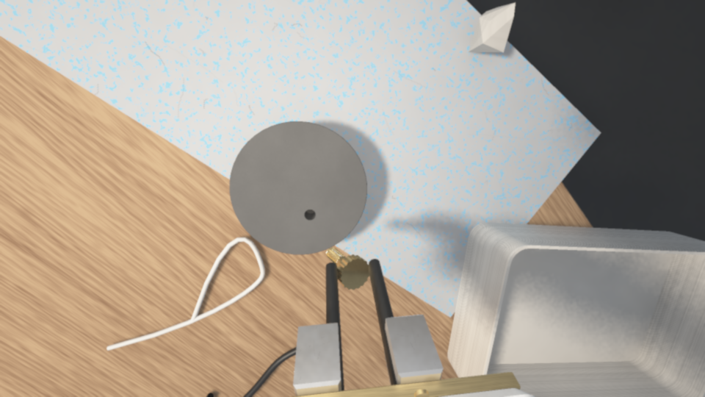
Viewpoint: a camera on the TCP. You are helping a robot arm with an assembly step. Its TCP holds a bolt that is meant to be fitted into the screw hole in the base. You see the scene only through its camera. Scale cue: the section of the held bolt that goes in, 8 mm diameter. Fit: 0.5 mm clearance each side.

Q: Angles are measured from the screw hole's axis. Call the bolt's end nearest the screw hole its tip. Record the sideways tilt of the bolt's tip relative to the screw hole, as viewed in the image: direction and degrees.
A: Left, 21°
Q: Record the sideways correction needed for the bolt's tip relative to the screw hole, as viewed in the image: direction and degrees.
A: Right, 21°
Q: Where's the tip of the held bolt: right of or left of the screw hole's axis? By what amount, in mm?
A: right, 15.2 mm
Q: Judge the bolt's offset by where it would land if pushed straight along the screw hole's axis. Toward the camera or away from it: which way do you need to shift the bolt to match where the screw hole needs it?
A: Toward
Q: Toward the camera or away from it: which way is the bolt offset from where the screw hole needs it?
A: Away
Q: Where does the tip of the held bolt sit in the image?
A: (331, 252)
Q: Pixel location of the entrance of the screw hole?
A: (310, 214)
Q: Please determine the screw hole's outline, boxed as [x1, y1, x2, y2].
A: [304, 209, 315, 220]
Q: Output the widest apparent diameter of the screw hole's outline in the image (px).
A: 11 px
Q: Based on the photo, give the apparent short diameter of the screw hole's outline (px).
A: 11 px
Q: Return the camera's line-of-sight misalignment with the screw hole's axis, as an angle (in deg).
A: 16 deg
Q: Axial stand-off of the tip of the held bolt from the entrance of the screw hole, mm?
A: Can't tell exactly at this size: roughly 35 to 58 mm. A closer look would settle it.
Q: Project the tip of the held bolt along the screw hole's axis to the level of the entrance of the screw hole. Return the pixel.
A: (329, 233)
